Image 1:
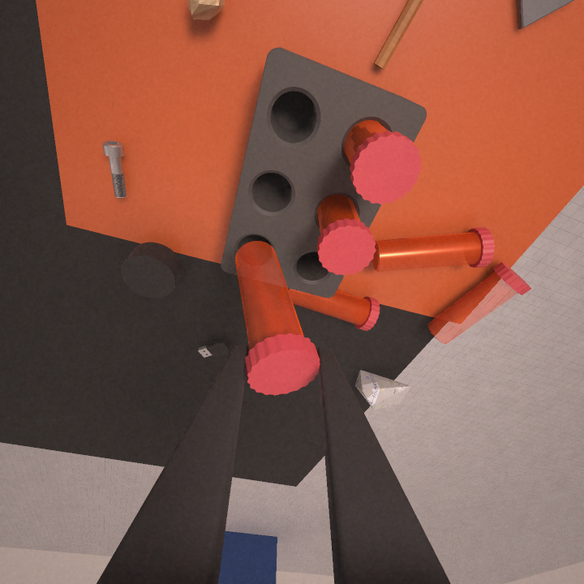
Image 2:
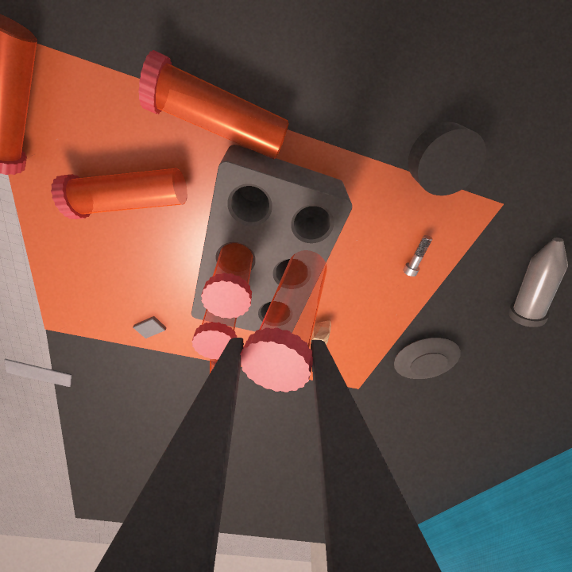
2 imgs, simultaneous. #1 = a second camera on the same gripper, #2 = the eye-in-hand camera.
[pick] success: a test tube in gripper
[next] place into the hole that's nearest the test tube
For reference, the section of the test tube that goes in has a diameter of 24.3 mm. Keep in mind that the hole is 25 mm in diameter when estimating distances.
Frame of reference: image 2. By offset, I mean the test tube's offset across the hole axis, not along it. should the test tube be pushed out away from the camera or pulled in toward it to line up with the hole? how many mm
pulled in toward the camera, 13 mm

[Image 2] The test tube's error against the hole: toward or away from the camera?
Away

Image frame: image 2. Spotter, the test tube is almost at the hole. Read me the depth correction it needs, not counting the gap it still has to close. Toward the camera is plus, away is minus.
+13 mm

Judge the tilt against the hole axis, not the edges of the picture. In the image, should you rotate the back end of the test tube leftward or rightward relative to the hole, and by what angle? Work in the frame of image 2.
Rightward, 12°

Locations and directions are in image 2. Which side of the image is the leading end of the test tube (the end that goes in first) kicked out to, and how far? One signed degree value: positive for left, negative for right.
-12°

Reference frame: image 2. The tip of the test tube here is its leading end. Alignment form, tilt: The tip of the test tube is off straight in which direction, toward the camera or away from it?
The tip is off straight by 5° away from the camera.

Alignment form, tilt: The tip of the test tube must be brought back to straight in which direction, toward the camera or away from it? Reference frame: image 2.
The tip must be brought back 5° toward the camera.

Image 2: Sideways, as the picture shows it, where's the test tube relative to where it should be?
Too far left
